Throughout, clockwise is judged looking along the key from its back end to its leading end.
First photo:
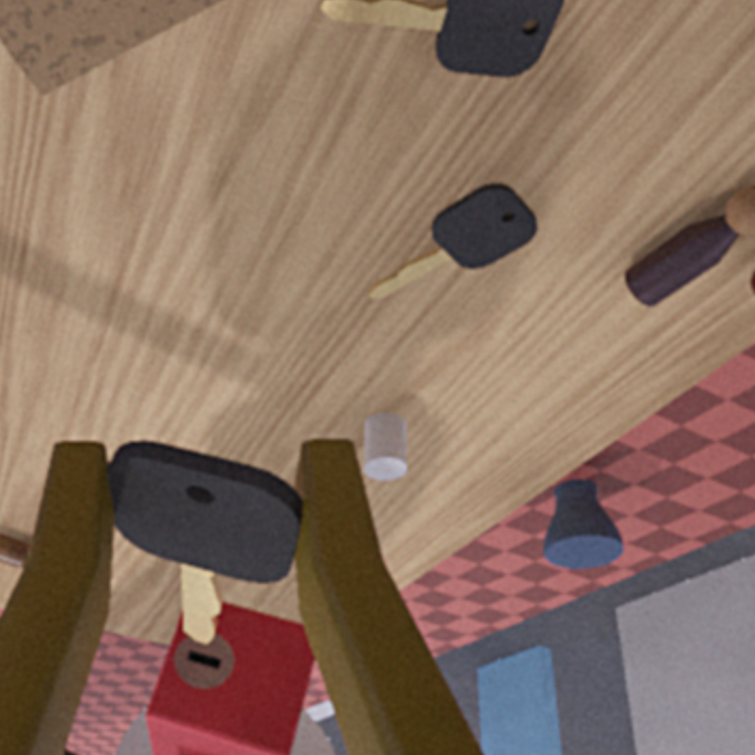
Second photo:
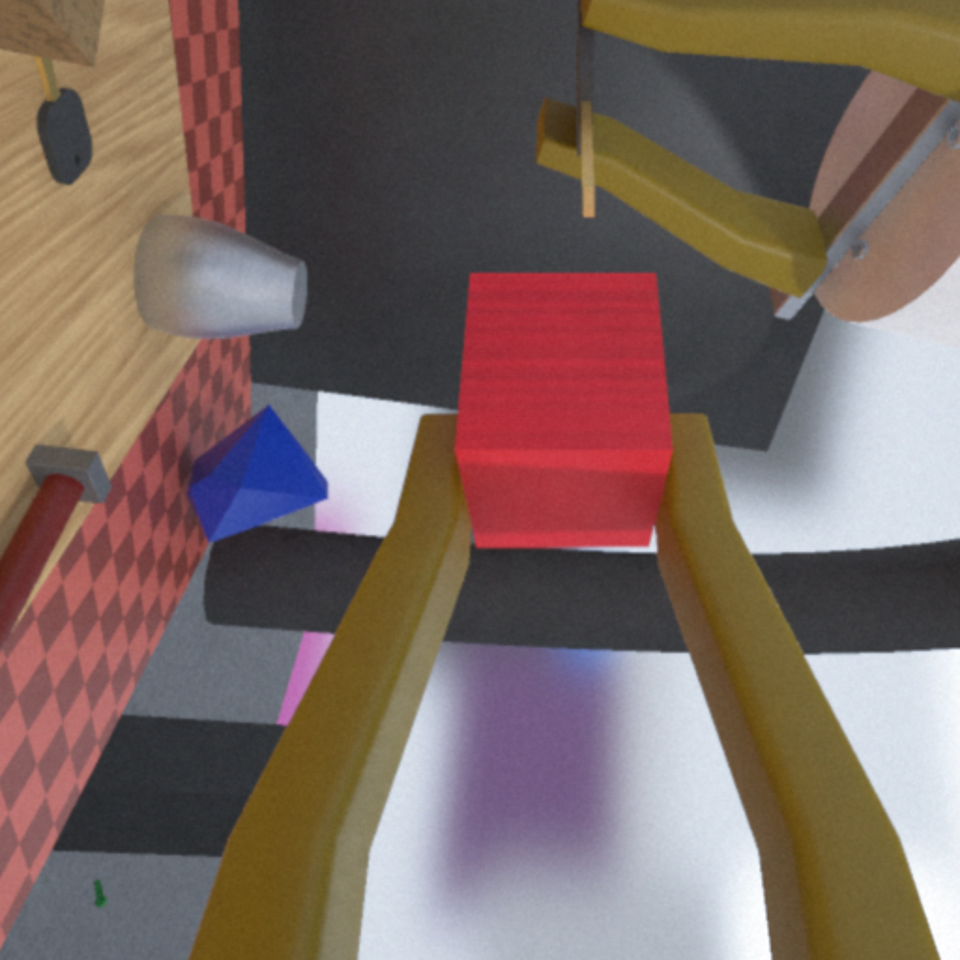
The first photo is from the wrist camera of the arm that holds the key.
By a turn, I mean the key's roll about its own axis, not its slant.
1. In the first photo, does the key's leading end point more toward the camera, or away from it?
away

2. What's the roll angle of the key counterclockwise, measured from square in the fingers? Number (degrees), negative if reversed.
-18
